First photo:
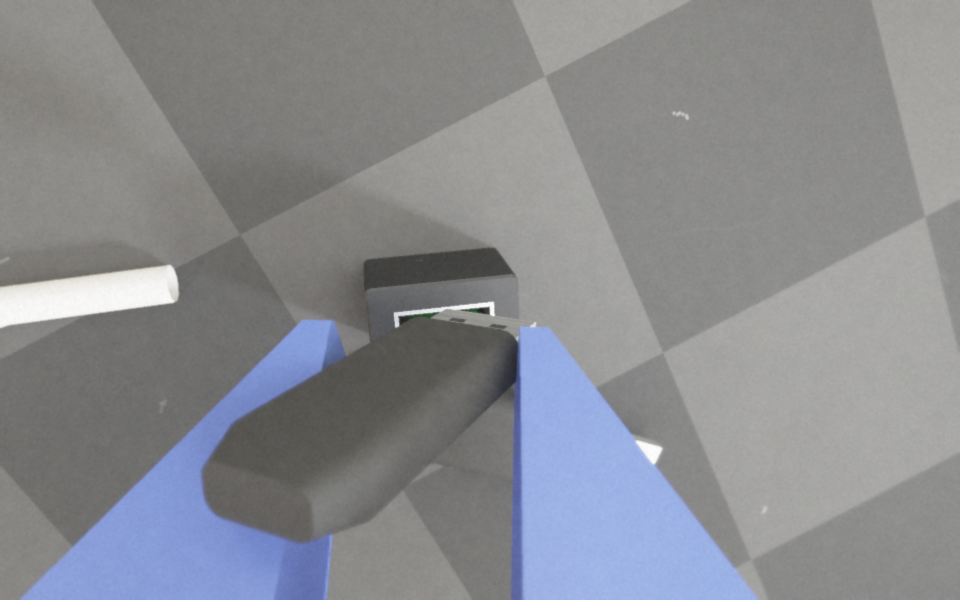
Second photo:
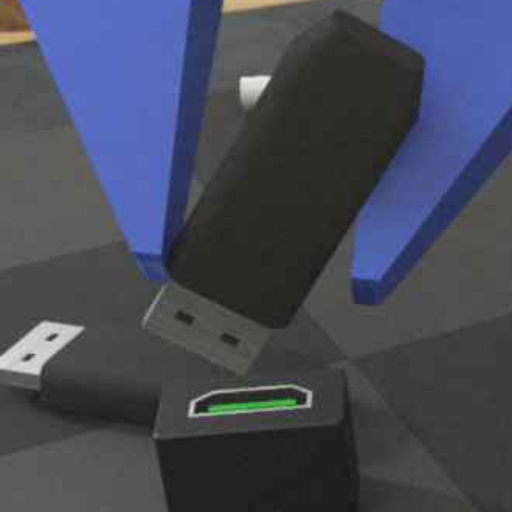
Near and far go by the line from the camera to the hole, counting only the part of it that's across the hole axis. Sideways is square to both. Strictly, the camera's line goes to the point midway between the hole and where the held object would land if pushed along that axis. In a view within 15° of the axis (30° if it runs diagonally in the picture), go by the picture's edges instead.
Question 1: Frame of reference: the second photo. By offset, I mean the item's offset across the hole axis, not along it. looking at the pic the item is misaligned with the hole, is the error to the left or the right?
to the left

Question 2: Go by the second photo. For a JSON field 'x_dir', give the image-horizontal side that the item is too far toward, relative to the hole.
left

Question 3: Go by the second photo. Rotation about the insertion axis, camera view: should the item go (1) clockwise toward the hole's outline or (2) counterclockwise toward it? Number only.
2

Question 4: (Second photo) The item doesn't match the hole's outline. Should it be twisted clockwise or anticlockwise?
anticlockwise

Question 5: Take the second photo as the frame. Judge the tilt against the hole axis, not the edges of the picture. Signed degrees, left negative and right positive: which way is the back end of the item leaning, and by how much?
+33.2°

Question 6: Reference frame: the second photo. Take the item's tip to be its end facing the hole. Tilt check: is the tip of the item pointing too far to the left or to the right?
left

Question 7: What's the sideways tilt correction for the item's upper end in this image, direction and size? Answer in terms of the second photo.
Left, 33.2°

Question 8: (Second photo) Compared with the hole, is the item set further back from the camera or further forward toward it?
Further forward

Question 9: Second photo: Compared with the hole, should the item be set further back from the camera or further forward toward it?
Further back
